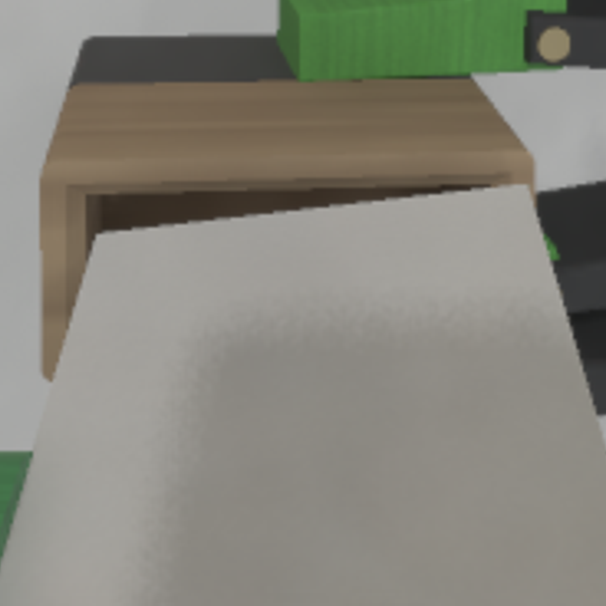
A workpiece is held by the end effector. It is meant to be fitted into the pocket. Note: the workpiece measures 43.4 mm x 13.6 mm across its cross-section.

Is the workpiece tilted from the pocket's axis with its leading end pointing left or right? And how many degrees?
Right, 8°
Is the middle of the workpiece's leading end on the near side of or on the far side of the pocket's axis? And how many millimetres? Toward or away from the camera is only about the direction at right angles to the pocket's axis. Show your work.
Leading end at (319, 264), pocket at (291, 265)
Gap along the axis ≈ 11.6 mm
Pushed straight in, it lands at (308, 216)
Its miss has a component of 43.8 px to the near side
Scale that way ≈ 8.59 px/mm
Offset = 43.8 / 8.59 = 5.1 mm
Final answer: Near side, 5.1 mm
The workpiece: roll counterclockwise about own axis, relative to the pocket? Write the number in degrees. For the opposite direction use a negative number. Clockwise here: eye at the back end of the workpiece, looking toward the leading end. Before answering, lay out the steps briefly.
Across its leading end, its midline runs from (114, 287) to (526, 240)
Matched to the pocket, that would run from (111, 259) to (527, 268)
So it's rolled about 9° counterclockwise
Final answer: 9
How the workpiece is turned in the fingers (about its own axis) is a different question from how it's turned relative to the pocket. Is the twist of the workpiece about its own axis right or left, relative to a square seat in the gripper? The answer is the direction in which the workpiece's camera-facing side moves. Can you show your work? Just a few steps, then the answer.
Across its leading end, its midline runs from (114, 287) to (526, 240)
Square in the fingers, that would run from (111, 264) to (527, 264)
So it's rolled about 8° left
Final answer: Left
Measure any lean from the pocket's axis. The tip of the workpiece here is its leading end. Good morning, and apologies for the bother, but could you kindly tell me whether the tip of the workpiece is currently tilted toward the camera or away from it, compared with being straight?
Toward
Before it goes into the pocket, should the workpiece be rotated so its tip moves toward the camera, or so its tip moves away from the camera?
It should be rotated so its tip moves away from the camera.
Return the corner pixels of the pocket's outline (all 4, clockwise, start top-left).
(84, 201), (494, 190), (490, 325), (84, 341)
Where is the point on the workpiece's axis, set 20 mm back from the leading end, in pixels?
(319, 408)
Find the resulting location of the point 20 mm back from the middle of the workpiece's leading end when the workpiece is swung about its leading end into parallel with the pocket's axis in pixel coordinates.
(344, 371)
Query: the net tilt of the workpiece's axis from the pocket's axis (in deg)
12°
